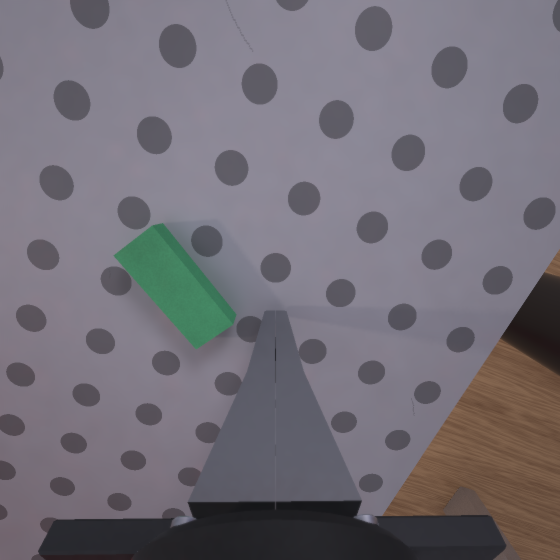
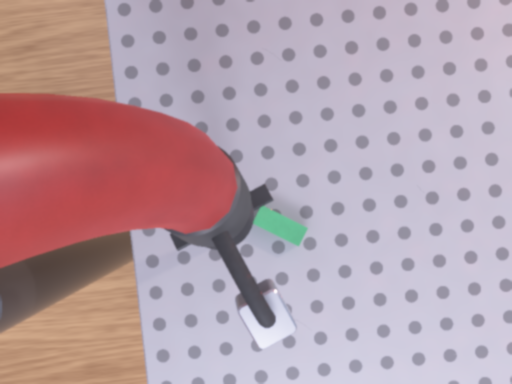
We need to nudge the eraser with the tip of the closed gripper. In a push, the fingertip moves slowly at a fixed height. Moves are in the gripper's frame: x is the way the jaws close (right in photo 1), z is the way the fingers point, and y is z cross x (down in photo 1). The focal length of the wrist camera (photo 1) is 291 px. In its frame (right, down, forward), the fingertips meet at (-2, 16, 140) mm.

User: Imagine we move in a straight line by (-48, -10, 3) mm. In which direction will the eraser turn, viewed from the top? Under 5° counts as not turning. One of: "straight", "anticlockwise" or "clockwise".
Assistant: clockwise

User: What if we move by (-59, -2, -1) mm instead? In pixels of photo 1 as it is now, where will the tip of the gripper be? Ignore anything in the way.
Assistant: (151, 313)

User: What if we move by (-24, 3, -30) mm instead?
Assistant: (214, 368)

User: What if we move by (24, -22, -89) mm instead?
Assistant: (407, 526)
